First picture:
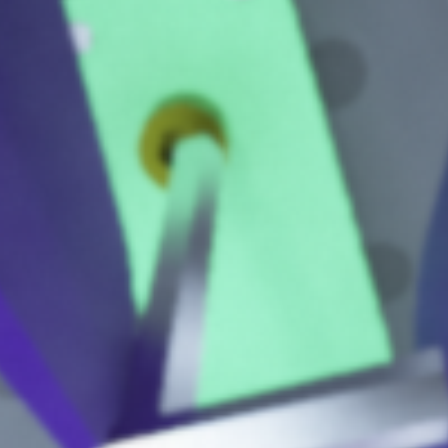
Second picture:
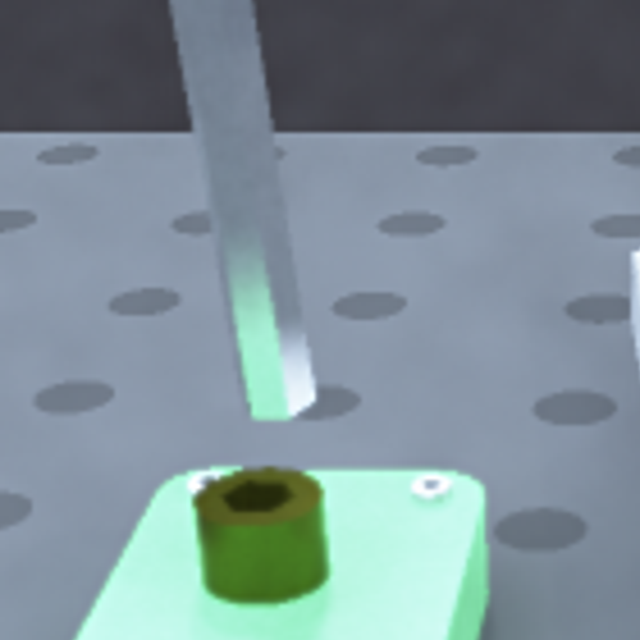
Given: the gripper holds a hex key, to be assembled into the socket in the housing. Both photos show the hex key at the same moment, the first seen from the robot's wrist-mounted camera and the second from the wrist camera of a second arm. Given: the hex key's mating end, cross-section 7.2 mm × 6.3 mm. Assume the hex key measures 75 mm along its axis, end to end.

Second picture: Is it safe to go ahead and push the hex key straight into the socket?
Not yet. Swing the hex key's back end 4° to the right and 5° further from the camera, pivoting on its tip. Shift the hex key 2.9 mm to the left and 0.6 mm further from the camera. Then guide it straight in.
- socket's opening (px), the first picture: (182,150)
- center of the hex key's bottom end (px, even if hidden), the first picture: (199,160)
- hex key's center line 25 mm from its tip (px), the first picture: (186,236)
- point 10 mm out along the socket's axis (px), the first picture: (177,168)
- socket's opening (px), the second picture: (258,496)
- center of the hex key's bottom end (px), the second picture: (279,404)
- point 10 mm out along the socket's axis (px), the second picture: (248,402)
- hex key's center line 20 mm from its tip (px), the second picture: (246,212)
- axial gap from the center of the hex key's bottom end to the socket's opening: 9.8 mm
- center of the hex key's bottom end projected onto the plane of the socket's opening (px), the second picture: (288,496)
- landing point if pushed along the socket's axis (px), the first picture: (202,143)

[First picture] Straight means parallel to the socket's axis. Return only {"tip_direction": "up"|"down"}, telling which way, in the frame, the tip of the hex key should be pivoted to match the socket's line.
{"tip_direction": "down"}

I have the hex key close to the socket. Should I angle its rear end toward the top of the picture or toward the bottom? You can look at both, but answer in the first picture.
Top
